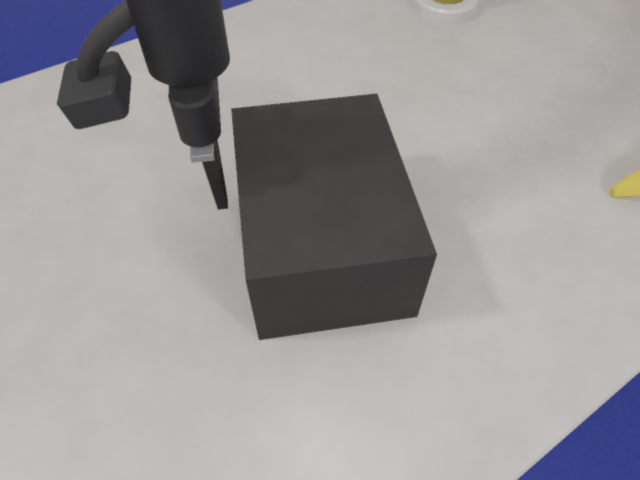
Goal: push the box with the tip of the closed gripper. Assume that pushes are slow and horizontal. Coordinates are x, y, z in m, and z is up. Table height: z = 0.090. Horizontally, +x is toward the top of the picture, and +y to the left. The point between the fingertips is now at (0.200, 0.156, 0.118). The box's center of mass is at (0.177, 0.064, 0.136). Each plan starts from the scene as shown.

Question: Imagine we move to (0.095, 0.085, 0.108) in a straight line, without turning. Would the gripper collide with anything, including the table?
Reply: Yes

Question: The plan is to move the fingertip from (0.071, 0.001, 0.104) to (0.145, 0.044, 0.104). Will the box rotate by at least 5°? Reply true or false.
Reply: false

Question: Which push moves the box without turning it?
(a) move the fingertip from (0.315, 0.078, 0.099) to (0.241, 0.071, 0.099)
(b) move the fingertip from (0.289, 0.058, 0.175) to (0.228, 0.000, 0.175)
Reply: (a)

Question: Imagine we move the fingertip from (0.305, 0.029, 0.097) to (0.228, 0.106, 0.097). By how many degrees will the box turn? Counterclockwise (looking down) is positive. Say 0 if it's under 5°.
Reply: 19

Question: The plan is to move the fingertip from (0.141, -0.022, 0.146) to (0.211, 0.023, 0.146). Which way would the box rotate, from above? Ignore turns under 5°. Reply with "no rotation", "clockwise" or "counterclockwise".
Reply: counterclockwise

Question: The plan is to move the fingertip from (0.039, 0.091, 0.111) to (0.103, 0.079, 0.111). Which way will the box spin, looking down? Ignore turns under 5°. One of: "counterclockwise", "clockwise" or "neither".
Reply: neither

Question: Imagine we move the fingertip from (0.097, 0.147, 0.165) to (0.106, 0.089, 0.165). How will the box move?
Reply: It slides, and turns counterclockwise by about 15° (seen from above).

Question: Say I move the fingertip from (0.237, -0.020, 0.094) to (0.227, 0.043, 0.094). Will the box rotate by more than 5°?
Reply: Yes.

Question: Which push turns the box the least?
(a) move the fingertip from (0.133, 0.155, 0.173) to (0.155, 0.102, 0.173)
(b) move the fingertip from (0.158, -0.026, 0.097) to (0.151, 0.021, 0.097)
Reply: (a)
